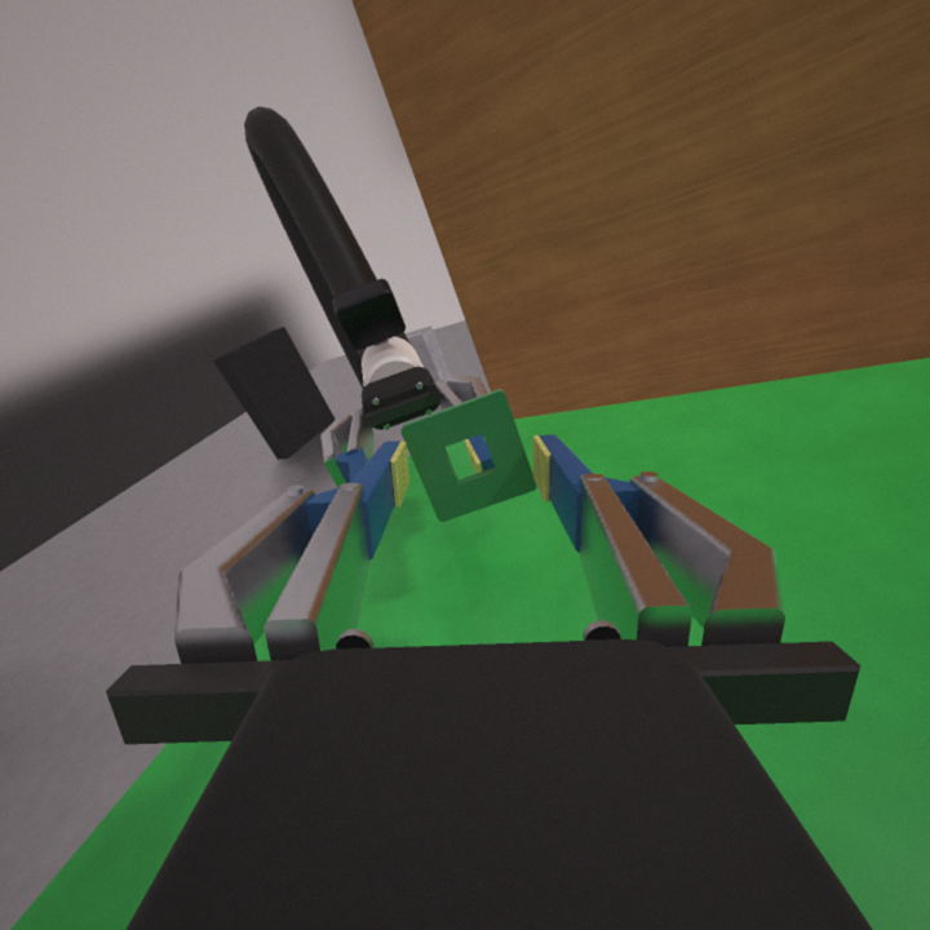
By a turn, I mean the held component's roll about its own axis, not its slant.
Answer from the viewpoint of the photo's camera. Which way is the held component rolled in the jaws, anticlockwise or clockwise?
Anticlockwise

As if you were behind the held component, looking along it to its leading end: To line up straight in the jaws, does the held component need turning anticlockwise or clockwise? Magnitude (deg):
Clockwise, 18°

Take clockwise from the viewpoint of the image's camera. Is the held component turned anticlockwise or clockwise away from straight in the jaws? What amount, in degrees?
Anticlockwise, 18°

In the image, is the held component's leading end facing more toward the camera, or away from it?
Away
